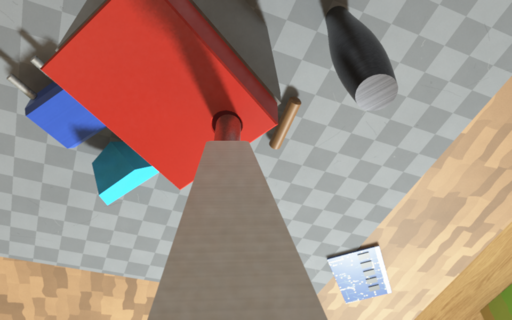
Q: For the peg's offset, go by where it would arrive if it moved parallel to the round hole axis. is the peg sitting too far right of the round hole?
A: yes
